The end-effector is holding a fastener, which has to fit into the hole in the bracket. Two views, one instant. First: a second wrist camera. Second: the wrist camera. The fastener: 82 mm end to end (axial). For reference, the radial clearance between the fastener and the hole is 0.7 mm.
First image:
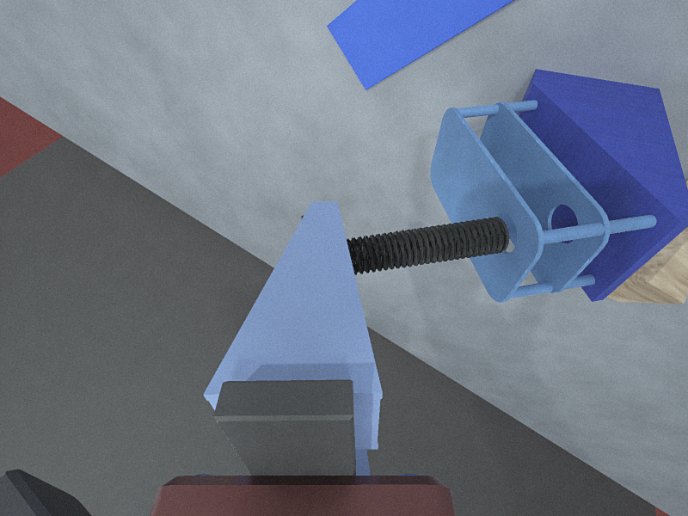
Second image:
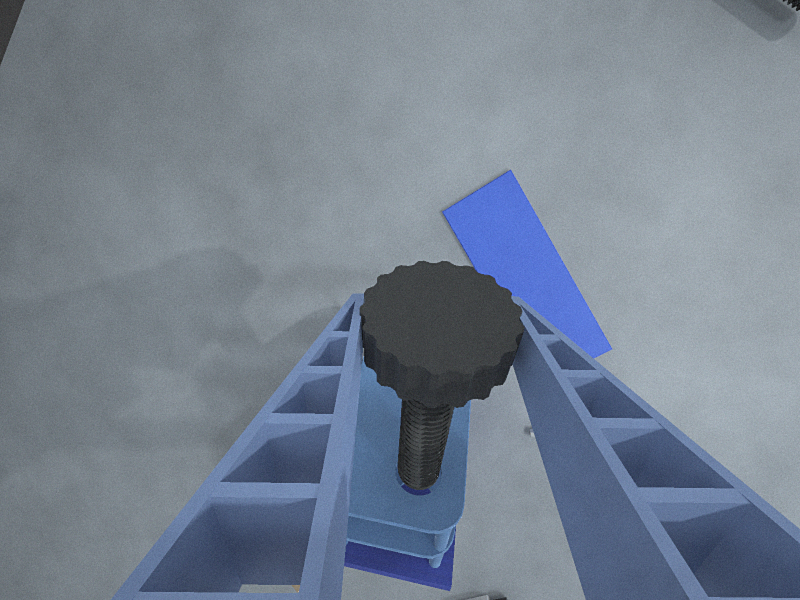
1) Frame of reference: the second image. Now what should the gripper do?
It's lined up and straight, so guide it straight in.

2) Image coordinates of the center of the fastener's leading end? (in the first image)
(499, 234)

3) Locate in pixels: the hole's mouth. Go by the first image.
(504, 233)

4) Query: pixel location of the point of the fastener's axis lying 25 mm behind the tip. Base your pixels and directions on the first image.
(443, 243)

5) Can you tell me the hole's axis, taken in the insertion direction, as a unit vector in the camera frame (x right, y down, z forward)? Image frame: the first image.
[0.98, -0.15, 0.10]

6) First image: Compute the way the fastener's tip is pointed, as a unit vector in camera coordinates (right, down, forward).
[0.98, -0.15, 0.10]

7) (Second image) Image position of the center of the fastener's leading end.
(418, 469)

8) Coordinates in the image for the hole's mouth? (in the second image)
(418, 471)

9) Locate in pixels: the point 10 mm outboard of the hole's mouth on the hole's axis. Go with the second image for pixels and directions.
(420, 459)

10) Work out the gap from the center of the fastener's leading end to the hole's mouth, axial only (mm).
2 mm

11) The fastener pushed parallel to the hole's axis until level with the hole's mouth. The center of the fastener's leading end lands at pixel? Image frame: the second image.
(418, 472)

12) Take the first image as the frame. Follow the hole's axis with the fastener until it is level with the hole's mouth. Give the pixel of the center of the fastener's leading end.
(504, 233)

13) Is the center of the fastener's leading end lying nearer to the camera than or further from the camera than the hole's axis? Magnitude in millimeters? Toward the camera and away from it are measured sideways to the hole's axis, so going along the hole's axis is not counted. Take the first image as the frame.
0 mm

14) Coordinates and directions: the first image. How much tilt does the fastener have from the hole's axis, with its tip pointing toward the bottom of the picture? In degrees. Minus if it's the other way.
0.1
